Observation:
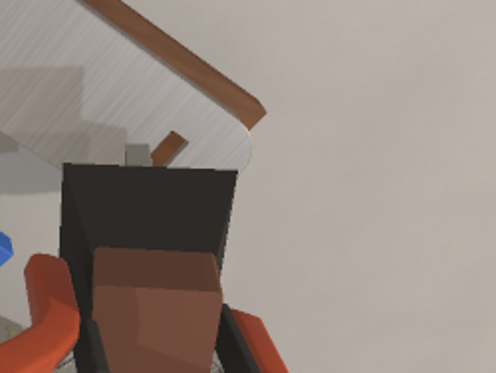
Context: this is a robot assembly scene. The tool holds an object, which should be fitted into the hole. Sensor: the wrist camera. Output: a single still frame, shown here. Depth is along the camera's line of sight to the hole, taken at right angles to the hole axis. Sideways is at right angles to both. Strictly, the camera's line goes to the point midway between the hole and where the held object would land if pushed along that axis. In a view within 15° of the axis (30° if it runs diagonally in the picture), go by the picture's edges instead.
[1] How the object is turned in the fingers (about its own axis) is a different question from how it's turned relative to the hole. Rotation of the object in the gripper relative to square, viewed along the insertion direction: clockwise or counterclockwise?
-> Counterclockwise
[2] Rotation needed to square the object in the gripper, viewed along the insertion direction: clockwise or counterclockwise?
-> Clockwise
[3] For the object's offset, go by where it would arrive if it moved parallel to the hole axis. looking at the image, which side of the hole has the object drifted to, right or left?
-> left
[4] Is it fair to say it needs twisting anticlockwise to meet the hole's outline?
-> No
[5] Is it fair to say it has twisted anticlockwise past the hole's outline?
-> Yes
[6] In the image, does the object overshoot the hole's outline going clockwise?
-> No.
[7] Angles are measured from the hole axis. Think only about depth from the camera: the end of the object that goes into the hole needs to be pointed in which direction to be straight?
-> Toward the camera
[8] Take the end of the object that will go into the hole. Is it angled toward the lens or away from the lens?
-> Away from the lens
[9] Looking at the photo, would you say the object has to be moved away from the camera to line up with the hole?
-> Yes
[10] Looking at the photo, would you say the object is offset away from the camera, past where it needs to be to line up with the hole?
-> No
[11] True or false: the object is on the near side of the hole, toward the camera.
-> True
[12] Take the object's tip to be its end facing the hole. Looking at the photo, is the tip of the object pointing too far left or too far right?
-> It's pointing too far right.
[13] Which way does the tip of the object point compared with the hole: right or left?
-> Right
